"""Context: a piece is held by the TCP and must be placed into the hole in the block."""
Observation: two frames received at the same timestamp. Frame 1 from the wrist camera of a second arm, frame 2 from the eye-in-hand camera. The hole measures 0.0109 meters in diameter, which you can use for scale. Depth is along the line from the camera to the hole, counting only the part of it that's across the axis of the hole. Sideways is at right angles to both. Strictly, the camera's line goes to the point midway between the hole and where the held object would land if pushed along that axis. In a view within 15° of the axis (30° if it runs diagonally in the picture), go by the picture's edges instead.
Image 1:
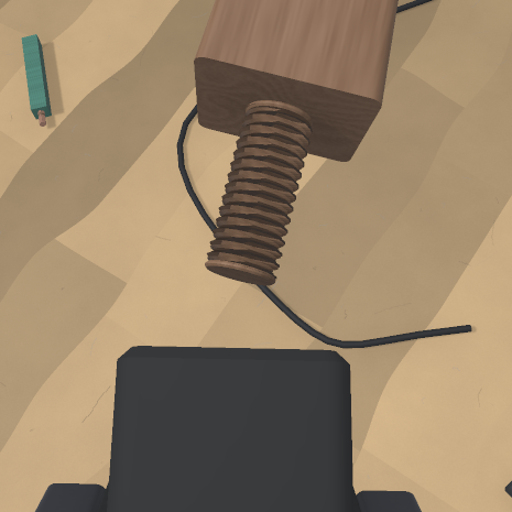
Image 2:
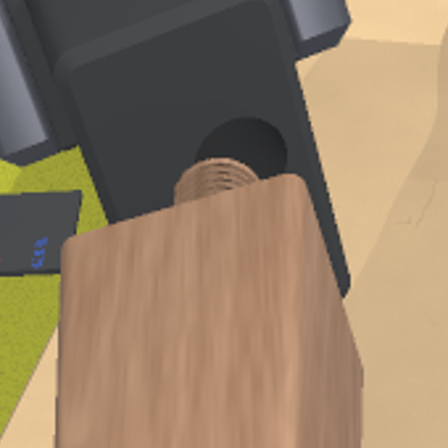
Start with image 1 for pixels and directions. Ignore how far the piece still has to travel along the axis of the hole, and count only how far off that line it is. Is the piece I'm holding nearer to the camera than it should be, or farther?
It's nearer than it should be.
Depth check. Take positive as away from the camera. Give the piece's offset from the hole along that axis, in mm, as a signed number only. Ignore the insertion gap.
-4
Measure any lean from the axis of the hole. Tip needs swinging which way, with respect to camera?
Toward the camera.
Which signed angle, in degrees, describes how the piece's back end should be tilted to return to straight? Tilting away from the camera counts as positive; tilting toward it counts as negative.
+6°
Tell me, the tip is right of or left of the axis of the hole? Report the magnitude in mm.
4 mm right
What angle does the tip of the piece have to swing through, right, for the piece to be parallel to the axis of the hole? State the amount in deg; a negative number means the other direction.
13
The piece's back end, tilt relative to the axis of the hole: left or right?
Right
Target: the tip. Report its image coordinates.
[239, 275]
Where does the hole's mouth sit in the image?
[204, 367]
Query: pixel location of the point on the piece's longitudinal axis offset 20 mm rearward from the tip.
[274, 135]
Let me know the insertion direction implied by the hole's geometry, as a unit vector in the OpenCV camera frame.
[-0.02, 0.96, -0.27]
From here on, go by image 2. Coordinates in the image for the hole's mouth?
[241, 162]
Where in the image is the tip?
[219, 198]
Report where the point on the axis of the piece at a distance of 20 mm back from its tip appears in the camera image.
[216, 297]
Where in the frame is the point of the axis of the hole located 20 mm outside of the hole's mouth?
[286, 253]
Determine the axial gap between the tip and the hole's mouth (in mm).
12
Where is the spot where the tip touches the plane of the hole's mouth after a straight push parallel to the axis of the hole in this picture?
[196, 147]
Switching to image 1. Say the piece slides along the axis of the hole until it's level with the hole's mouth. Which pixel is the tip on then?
[237, 364]
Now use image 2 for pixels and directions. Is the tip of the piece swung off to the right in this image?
Yes.
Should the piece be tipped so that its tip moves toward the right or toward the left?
Its tip should move toward the left.
